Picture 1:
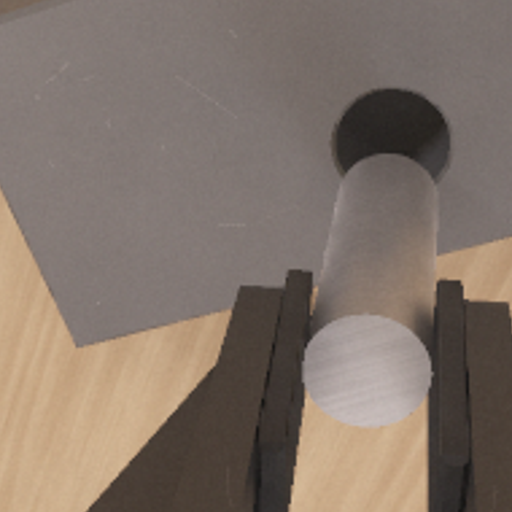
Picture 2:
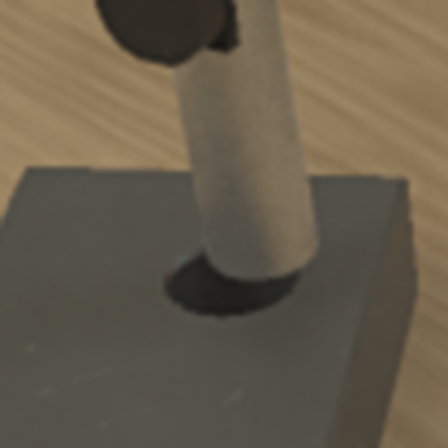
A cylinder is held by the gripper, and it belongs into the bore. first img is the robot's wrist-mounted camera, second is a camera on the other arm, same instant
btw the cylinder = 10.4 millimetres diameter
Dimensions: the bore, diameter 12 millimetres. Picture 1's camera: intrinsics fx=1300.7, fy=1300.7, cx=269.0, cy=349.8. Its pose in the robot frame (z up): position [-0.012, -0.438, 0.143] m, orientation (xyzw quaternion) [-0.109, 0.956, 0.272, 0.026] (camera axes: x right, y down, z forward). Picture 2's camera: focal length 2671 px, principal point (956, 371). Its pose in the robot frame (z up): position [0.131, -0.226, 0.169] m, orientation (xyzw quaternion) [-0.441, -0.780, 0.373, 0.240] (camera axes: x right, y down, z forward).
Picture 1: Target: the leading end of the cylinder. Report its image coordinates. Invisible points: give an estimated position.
(387, 201)
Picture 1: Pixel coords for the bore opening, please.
(392, 145)
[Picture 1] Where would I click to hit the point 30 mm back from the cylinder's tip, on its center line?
(370, 339)
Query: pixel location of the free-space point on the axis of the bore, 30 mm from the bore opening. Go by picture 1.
(382, 279)
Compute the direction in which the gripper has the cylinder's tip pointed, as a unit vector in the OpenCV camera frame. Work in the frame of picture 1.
[0.13, -0.48, 0.87]
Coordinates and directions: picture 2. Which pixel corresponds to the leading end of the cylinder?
(263, 248)
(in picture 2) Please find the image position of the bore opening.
(231, 278)
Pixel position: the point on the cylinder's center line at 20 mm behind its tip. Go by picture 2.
(230, 70)
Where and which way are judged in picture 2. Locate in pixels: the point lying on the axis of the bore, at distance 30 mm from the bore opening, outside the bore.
(192, 10)
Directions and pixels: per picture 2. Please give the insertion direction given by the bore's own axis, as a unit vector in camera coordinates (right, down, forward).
[-0.05, 0.79, 0.61]
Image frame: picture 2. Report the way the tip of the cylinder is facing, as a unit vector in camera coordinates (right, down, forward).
[-0.01, 0.79, 0.61]
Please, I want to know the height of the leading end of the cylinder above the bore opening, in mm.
4.8 mm
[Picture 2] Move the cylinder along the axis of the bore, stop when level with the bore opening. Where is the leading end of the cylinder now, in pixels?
(269, 288)
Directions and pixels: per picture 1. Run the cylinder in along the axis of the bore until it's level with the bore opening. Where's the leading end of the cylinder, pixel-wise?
(389, 182)
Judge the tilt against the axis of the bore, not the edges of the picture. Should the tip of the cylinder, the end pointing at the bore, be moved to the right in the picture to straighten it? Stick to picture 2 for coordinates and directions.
No
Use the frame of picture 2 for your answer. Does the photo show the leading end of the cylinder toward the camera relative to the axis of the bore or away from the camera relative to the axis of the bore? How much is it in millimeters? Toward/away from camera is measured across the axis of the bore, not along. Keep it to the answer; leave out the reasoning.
Toward, 2.5 mm
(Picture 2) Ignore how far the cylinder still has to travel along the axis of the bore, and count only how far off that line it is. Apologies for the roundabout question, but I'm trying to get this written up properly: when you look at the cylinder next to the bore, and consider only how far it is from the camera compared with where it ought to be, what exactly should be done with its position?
Move it farther from the camera
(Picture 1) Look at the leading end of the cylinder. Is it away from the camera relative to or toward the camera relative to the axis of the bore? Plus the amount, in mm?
Away, 4.2 mm
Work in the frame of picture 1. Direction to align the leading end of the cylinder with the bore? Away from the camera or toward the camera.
Toward
